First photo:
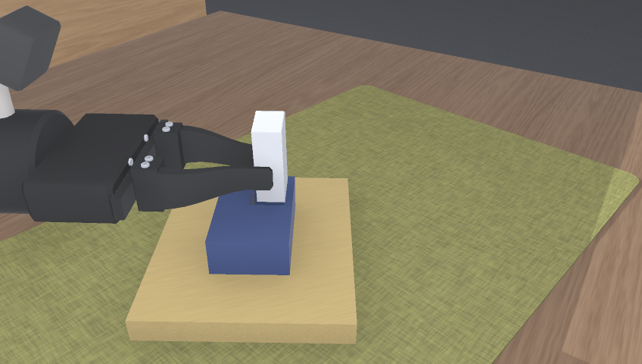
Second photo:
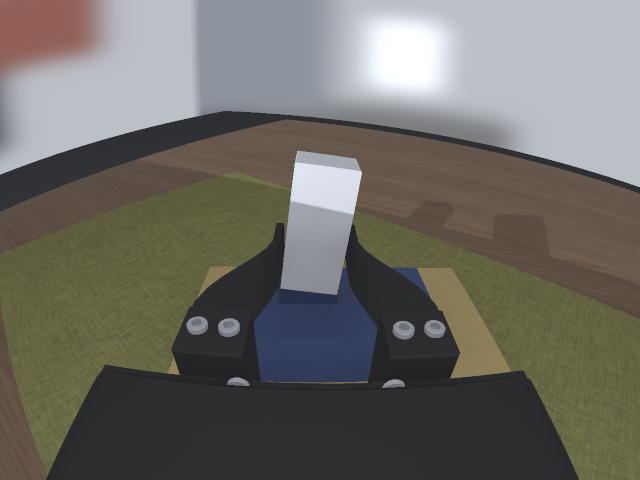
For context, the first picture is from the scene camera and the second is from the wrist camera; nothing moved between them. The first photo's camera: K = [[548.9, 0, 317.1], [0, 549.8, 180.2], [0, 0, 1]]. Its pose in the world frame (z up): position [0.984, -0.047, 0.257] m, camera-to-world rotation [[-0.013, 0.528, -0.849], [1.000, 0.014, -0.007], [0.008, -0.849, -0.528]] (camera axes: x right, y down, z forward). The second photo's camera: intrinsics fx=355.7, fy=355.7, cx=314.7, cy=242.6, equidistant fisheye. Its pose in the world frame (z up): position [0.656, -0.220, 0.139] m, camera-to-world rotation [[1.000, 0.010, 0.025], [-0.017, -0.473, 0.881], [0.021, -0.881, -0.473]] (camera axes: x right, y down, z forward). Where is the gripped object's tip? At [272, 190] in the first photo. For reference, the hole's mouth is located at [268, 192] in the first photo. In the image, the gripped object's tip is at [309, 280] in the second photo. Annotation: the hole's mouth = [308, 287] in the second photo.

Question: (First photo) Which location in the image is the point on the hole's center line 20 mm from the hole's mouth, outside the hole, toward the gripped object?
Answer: [267, 168]

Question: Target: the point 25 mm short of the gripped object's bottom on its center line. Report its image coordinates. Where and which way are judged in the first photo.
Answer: [271, 162]

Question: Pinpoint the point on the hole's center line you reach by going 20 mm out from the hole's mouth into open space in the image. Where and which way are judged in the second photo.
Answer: [308, 250]

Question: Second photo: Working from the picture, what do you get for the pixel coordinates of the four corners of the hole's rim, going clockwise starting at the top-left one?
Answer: [277, 273], [339, 273], [343, 304], [273, 303]

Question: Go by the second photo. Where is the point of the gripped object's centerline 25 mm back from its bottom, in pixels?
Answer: [316, 233]

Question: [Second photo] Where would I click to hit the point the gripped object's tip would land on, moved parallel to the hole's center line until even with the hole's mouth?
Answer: [308, 283]

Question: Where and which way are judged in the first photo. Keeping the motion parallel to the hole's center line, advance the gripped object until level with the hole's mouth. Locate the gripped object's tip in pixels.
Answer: [272, 193]

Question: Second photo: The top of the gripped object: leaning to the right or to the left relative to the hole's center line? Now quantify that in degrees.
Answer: 7° right

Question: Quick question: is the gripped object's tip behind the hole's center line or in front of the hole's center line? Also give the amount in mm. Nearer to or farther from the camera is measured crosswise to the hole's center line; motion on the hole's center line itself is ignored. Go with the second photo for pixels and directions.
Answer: 3 mm behind

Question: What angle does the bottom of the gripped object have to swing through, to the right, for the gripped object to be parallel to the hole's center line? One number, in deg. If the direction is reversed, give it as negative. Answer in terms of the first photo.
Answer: -1

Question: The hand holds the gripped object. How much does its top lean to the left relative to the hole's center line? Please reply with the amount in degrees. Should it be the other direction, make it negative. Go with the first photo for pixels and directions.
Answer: 1

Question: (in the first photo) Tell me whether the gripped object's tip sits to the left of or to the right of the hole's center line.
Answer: right

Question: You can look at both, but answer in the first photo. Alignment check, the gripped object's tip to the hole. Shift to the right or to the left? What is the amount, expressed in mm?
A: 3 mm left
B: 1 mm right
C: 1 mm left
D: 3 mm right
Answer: A
